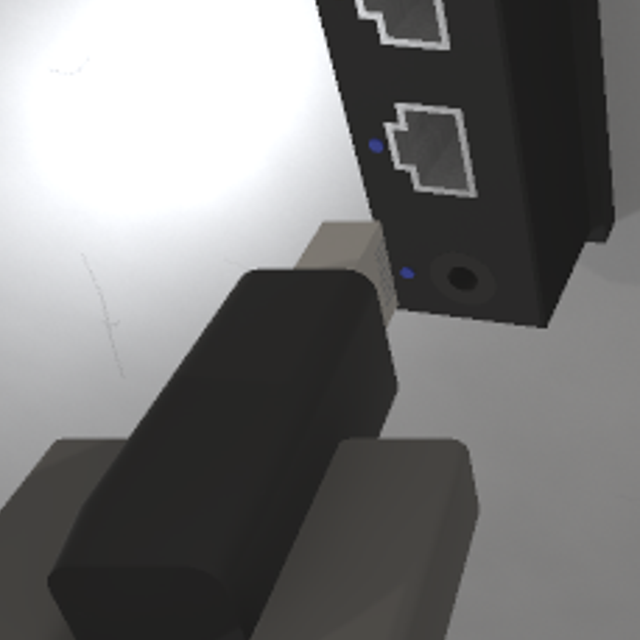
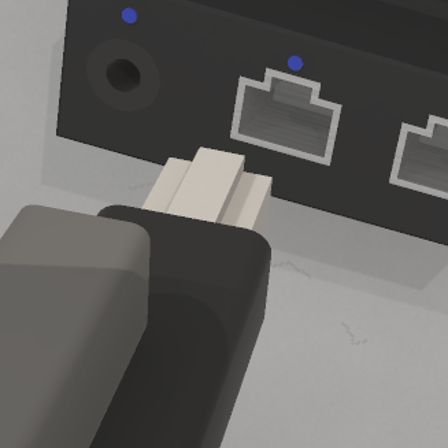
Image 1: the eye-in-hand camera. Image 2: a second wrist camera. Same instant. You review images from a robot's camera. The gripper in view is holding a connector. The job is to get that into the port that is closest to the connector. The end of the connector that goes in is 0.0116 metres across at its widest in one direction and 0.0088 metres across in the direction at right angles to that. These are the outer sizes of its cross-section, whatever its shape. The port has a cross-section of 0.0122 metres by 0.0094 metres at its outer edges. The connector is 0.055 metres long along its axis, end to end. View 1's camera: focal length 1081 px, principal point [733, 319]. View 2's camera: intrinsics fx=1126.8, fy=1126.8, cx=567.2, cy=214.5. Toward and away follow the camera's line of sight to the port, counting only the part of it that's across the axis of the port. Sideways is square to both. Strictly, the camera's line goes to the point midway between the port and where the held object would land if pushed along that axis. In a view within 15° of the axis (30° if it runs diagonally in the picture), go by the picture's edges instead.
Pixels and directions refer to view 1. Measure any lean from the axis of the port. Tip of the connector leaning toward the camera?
No
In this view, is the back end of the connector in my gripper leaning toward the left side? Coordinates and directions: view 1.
No
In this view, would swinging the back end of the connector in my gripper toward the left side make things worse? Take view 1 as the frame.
No
